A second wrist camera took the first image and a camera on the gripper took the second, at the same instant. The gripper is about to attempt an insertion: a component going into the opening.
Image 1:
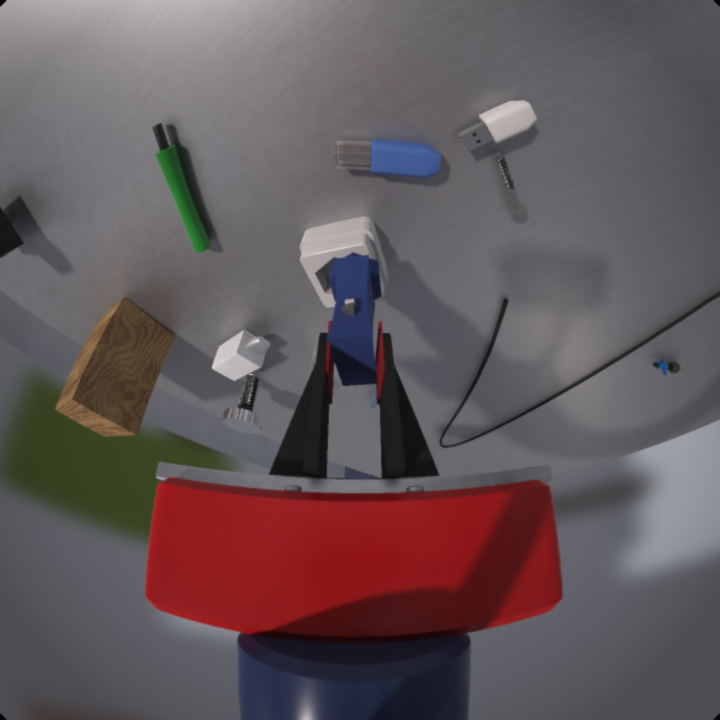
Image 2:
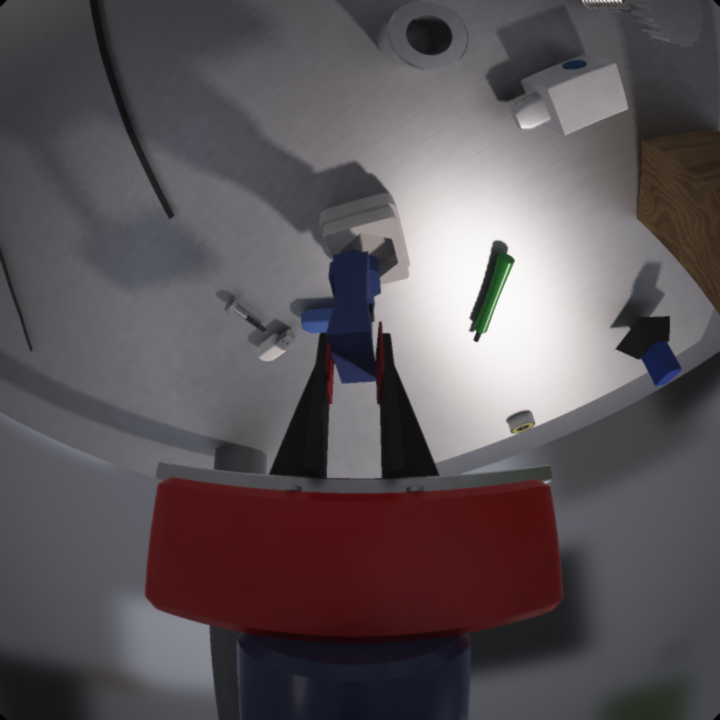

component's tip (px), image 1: (356, 272)
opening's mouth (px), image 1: (343, 279)
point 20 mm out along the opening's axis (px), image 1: (339, 307)
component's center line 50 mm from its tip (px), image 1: (355, 355)
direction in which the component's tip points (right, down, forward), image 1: [0.00, -0.83, 0.56]
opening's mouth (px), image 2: (369, 257)
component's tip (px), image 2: (355, 269)
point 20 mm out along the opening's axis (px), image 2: (373, 284)
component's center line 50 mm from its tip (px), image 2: (354, 352)
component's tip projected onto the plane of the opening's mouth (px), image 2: (355, 268)
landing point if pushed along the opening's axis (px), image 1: (356, 271)
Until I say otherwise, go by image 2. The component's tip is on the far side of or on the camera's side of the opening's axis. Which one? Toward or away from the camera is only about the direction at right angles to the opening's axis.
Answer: far side
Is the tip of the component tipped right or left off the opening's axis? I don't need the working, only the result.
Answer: right
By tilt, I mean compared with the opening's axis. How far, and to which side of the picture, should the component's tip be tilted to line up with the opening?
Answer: 4° to the left
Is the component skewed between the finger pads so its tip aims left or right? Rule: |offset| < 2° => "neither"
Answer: neither
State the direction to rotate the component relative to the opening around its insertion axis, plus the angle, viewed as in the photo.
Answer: counterclockwise, 9°
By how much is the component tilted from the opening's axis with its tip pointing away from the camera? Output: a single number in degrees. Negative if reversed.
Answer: -1
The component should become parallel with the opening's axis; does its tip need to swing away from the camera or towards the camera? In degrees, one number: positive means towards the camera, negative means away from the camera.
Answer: -1
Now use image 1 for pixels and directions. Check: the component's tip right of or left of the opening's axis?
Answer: right
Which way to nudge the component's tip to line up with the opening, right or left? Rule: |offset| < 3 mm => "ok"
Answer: left
